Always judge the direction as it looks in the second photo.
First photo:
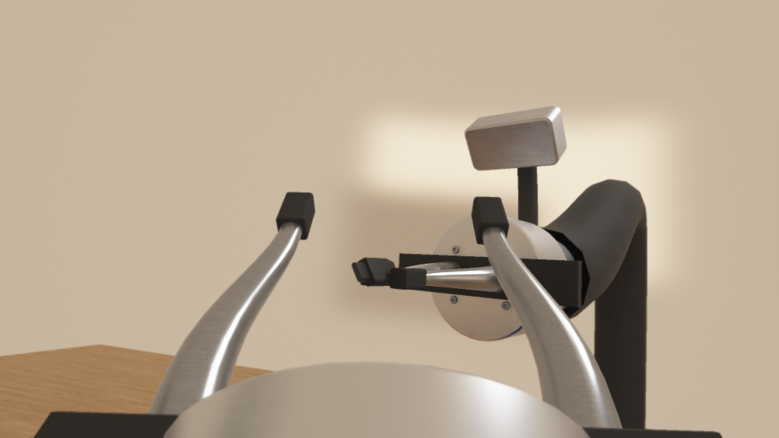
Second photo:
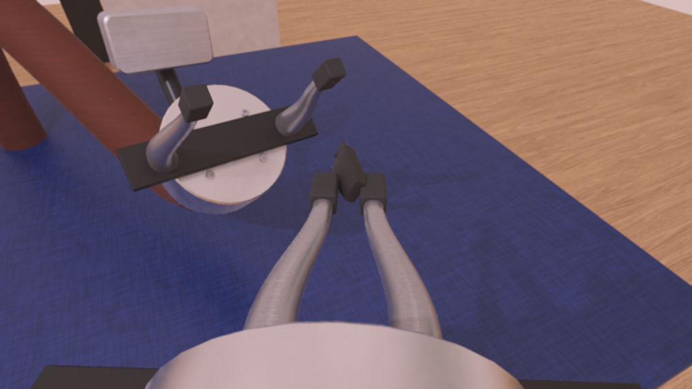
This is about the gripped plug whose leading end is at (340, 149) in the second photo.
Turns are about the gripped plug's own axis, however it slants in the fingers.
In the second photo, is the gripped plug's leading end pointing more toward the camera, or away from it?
Away
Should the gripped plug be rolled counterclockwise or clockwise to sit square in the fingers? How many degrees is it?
Counterclockwise, 29°
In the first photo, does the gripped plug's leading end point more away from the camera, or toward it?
Toward
